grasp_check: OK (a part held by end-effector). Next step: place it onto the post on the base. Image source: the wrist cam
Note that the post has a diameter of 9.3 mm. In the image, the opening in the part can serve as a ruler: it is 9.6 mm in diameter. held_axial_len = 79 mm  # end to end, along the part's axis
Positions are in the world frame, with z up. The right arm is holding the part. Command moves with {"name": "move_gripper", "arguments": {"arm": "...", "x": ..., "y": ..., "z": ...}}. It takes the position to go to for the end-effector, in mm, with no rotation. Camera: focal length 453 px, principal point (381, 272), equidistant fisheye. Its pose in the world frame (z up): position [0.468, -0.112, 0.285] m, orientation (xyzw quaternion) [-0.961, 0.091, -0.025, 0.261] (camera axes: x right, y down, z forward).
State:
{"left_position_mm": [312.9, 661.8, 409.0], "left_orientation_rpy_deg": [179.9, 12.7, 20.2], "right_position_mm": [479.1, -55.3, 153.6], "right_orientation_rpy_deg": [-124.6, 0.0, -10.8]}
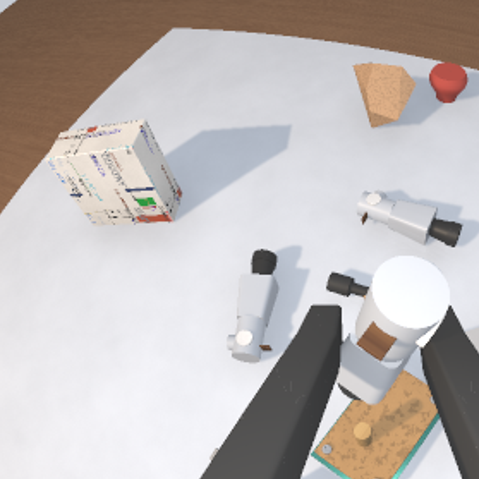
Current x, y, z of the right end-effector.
[479.1, -55.3, 153.6]
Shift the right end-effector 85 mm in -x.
{"name": "move_gripper", "arguments": {"arm": "right", "x": 394.1, "y": -55.3, "z": 153.6}}
